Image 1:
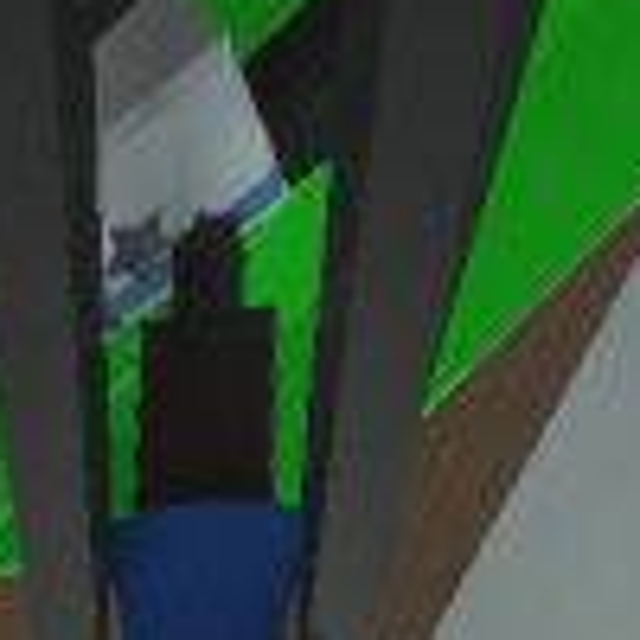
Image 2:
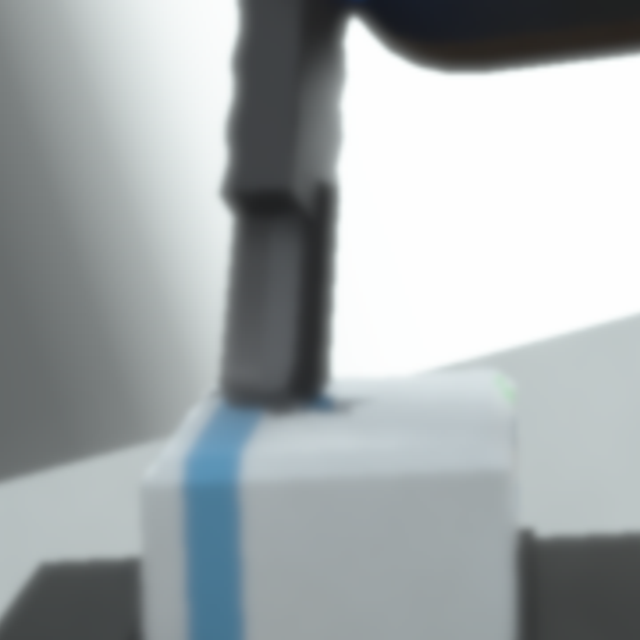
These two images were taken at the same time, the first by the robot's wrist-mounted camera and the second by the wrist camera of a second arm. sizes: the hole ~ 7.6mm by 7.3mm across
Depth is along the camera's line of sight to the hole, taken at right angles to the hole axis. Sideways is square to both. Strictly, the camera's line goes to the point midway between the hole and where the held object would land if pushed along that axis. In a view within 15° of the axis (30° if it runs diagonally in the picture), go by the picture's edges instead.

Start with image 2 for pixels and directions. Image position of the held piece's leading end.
(268, 401)

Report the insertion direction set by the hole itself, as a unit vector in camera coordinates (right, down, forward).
[0.02, 1.00, 0.05]

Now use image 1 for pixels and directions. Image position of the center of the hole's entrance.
(138, 249)

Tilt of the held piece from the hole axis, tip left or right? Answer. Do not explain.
Right

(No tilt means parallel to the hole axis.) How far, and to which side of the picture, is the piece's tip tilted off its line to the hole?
31° to the right

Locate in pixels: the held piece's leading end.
(212, 228)

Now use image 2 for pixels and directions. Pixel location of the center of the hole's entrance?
(313, 405)

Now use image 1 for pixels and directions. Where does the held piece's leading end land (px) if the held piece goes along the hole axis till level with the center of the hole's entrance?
(204, 217)

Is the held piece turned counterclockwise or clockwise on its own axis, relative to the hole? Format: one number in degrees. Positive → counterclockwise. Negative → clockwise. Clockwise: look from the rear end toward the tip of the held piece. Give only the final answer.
-9

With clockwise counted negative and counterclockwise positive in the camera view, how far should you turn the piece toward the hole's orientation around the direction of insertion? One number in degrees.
+9°

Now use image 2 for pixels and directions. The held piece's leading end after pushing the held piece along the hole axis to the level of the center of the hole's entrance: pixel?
(269, 427)

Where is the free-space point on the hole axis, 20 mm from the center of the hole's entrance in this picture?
(302, 45)

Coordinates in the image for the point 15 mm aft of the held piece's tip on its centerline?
(286, 148)

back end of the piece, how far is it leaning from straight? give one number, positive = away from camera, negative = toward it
+32°

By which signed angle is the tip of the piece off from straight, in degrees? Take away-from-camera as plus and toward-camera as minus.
-32°

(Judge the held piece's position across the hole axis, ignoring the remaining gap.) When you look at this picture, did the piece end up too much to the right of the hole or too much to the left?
left

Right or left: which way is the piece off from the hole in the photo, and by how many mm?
Left, 2.4 mm
